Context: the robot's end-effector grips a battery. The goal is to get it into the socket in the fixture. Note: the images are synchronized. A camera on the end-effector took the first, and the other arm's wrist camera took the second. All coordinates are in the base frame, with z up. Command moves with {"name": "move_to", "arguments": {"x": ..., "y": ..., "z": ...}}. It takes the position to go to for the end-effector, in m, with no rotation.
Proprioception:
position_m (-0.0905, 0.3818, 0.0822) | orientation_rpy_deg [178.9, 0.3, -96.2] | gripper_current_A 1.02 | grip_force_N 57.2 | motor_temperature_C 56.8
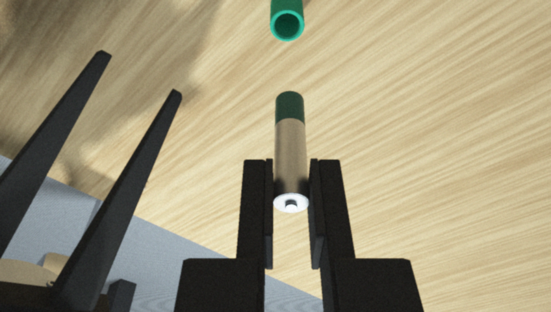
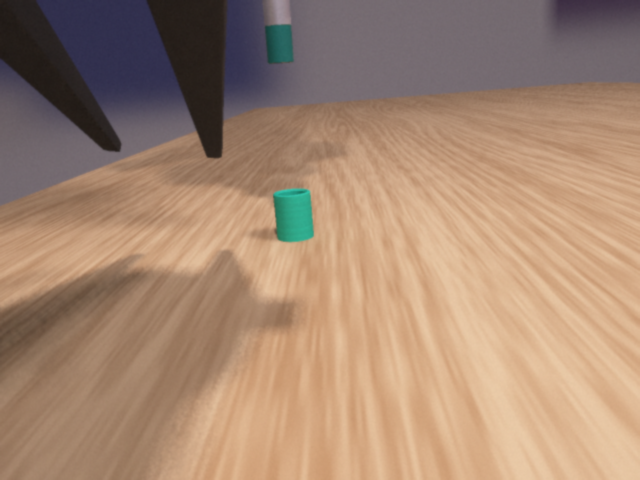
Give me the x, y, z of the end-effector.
(-0.0905, 0.3818, 0.0822)

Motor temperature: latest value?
56.8 C

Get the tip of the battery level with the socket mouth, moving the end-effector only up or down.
{"name": "move_to", "arguments": {"x": -0.0905, "y": 0.3818, "z": 0.0296}}

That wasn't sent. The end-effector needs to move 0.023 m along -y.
{"name": "move_to", "arguments": {"x": -0.0905, "y": 0.3588, "z": 0.0822}}
